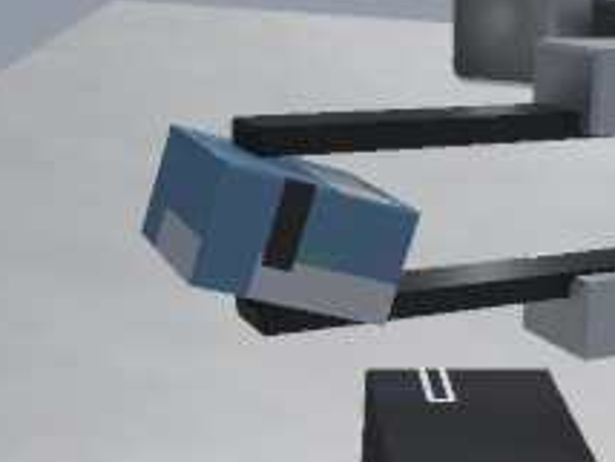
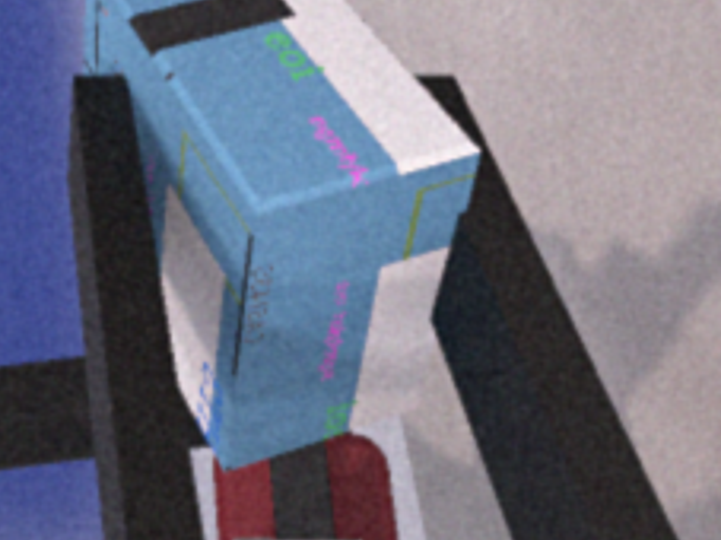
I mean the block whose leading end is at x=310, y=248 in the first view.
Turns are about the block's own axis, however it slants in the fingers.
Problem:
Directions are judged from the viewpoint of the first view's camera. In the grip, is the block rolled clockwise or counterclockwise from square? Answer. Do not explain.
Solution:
Clockwise

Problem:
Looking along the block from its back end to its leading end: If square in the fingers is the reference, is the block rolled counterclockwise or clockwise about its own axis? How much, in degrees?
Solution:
Counterclockwise, 18°
